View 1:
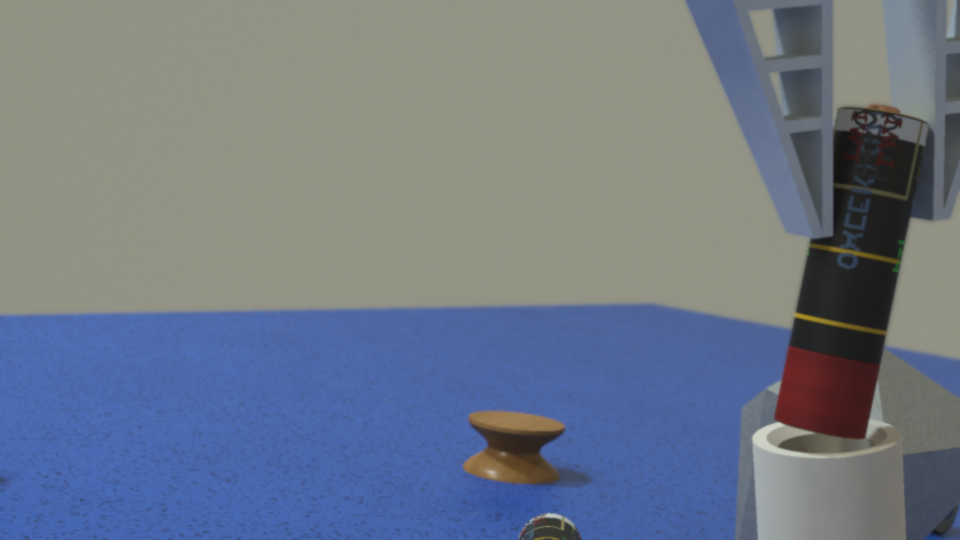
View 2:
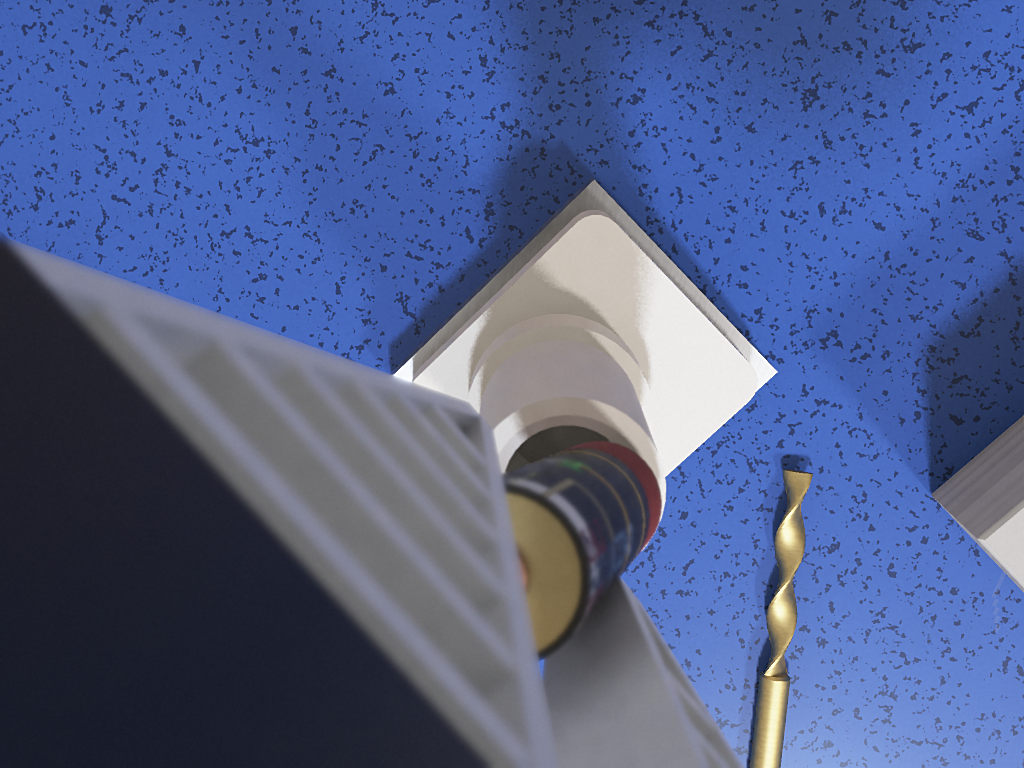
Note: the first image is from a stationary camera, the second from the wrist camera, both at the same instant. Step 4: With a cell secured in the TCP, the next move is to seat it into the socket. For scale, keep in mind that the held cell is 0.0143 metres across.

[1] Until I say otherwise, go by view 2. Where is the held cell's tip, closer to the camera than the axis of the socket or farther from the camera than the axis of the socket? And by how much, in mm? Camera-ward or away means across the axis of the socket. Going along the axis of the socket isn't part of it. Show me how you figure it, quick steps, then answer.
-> View 2: tip at (600, 502), socket at (567, 492)
View 1: tip at (818, 429), socket at (826, 436)
Let g be the gap along the axis, d the offset away from view 2's camera, and s the offset to the right in view 2
s ≈ 3.7 mm
In view 2 it looks 1.6 mm out along the axis: 0.32 g + 0.95 d - 0.04 s = 1.6
In view 1 it looks 1.0 mm out along the axis: 0.96 g - 0.28 s = 1.0
Solving: g = 2.1 mm, d = 1.1 mm
Answer: farther, 1.1 mm

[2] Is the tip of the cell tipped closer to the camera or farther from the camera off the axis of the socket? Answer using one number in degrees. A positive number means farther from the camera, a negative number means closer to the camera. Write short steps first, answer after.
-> Tip at (600, 502)
30 mm back along its center line: (549, 538)
If it were straight, that would be at (620, 608)
The difference has a component of 73.0 px closer to the camera
At about 10.13 px/mm, that's 73.0 / 10.13 = 7.2 mm
Its back end leans asin(7.2 / 30) = 14° that way, so its tip points farther from the camera
Answer: 14

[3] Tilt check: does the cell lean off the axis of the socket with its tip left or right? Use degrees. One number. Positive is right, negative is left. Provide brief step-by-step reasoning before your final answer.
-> Tip at (600, 502)
30 mm back along its center line: (549, 538)
If it were straight, that would be at (620, 608)
The difference has a component of 60.1 px left
At about 10.83 px/mm, that's 60.1 / 10.83 = 5.5 mm
Its back end leans asin(5.5 / 30) = 11° that way, so its tip points right
Answer: 11

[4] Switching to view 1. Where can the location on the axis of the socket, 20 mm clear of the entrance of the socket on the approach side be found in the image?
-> (820, 312)

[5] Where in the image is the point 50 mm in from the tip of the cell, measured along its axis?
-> (882, 115)

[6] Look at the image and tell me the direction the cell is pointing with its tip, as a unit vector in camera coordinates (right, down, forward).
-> [-0.19, 0.98, 0.03]

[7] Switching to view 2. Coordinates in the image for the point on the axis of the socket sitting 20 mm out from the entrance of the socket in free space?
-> (574, 554)

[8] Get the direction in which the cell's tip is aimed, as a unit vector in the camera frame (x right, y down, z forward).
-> [0.23, -0.02, 0.97]

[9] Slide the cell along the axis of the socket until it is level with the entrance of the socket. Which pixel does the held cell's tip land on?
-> (599, 496)

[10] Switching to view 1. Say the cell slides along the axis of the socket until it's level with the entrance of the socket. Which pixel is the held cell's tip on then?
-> (819, 442)

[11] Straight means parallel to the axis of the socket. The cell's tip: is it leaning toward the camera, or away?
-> toward
